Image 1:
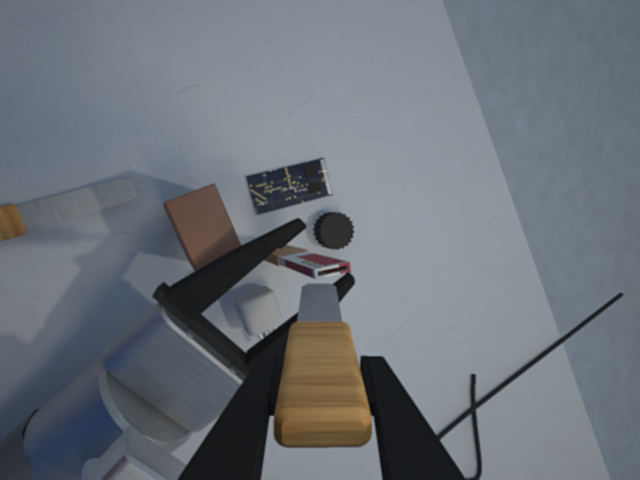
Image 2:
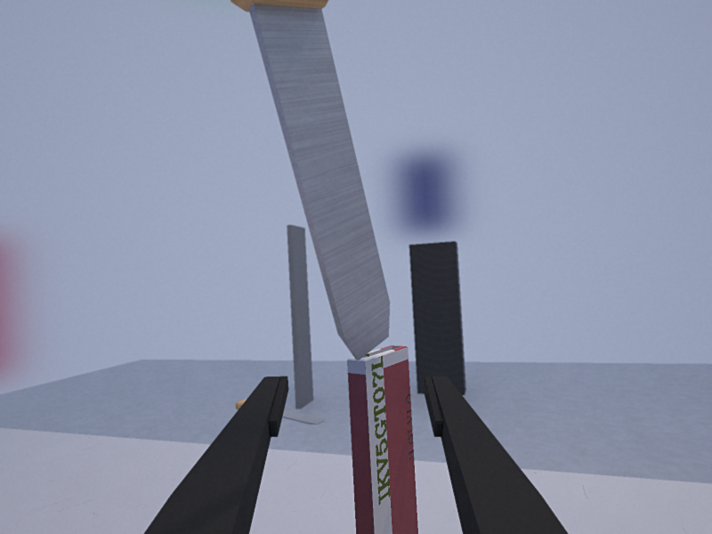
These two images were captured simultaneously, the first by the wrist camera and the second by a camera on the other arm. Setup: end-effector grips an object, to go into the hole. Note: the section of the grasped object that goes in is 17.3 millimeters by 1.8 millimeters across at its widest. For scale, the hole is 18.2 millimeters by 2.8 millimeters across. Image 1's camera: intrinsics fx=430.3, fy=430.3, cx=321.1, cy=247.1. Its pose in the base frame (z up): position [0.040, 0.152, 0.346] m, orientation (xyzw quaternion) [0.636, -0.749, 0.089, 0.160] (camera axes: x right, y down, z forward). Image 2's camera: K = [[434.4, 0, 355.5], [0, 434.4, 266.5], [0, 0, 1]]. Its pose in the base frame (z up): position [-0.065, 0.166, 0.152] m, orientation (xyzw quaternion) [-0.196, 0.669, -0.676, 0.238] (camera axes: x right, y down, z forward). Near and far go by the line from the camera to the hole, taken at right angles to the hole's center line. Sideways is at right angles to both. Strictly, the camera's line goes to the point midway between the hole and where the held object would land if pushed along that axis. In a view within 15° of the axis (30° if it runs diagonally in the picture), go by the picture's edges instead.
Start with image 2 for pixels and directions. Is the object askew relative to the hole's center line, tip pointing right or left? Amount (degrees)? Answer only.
10 deg right
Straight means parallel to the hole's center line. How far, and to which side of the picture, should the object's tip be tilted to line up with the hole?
10° to the left
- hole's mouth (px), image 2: [379, 351]
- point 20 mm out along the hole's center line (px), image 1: [348, 275]
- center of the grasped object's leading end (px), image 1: [318, 284]
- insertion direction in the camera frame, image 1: [-0.35, -0.07, 0.93]
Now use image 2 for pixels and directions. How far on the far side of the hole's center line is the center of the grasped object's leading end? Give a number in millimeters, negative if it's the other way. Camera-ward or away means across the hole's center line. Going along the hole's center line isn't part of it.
-11
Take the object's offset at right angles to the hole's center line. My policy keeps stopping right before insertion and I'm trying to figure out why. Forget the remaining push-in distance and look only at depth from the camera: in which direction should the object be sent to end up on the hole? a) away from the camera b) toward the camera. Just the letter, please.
a
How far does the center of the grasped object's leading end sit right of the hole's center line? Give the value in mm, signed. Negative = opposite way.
-1
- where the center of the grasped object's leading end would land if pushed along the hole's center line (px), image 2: [373, 360]
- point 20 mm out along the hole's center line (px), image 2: [375, 275]
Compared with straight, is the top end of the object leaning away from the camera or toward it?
Toward
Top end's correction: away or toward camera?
away
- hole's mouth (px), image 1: [333, 270]
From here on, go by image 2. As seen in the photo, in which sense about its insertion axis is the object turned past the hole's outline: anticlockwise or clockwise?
clockwise
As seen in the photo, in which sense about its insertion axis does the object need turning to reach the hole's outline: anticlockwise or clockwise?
anticlockwise
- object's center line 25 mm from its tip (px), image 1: [319, 296]
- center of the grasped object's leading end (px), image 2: [372, 347]
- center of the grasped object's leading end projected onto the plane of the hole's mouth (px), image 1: [316, 283]
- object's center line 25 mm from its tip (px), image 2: [347, 248]
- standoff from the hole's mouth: 3 mm
